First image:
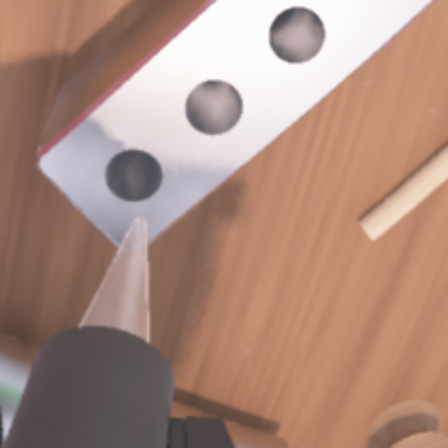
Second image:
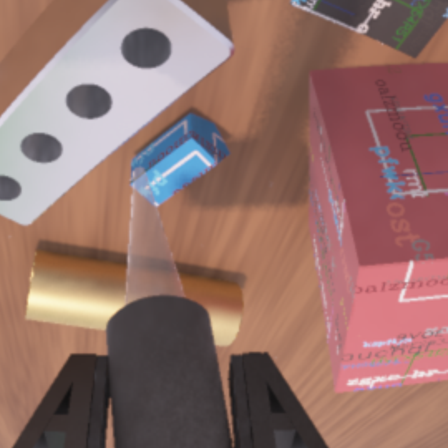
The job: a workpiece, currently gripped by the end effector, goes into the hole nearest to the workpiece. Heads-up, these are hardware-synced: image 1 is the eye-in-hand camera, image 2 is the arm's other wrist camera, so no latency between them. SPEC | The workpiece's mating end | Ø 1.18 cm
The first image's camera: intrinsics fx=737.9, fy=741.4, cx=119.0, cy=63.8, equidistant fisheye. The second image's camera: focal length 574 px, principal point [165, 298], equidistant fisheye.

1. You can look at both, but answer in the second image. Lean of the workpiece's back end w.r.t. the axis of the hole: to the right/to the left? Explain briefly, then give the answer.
Tip at [139, 171]
50 mm back along its center line: [165, 379]
If it were straight, that would be at [132, 390]
The difference has a component of 31.5 px to the right
At about 6.02 px/mm, that's 31.5 / 6.02 = 5.2 mm
Its back end leans asin(5.2 / 50) = 6° that way, so its tip points to the left
So: Right
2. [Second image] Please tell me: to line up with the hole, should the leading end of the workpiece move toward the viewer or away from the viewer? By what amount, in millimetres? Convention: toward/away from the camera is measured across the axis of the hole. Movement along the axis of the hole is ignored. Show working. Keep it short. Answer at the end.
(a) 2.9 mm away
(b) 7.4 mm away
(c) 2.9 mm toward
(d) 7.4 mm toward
The second image: tip at [139, 171], hole at [146, 48]
The first image: tip at [140, 223], hole at [133, 175]
Let g be the gap along the axis, d the offset away from the second image's camera, and s the offset to the right in the second image
s ≈ -0.5 mm
In the second image it looks 26.4 mm out along the axis: 0.56 g + 0.83 d = 26.4
In the first image it looks 8.2 mm out along the axis: 0.41 g - 0.91 d - 0.1 s = 8.2
Solving: g = 36.2 mm, d = 7.4 mm
So: d
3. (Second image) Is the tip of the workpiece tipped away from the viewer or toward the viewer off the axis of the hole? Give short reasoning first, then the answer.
If it were straight, the workpiece would be seen about 46° from end-on
It's seen about 42° from end-on
Its back end leans 46 - 42 = 4° toward the viewer, so its tip points away from the viewer
So: Away
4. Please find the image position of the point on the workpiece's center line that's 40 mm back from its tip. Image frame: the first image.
[102, 381]
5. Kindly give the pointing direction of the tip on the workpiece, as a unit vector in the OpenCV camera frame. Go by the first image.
[0.14, -0.32, 0.94]
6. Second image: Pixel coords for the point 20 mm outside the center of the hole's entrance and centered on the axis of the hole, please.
[144, 97]
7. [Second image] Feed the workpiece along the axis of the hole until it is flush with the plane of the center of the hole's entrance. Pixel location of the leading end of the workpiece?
[143, 71]
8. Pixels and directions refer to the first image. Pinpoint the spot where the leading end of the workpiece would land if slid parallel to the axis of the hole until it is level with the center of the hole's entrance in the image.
[140, 145]
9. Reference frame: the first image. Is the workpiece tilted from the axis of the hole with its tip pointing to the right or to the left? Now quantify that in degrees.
Right, 6 deg
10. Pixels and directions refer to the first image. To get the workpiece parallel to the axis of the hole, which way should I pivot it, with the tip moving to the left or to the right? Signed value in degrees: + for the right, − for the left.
-6
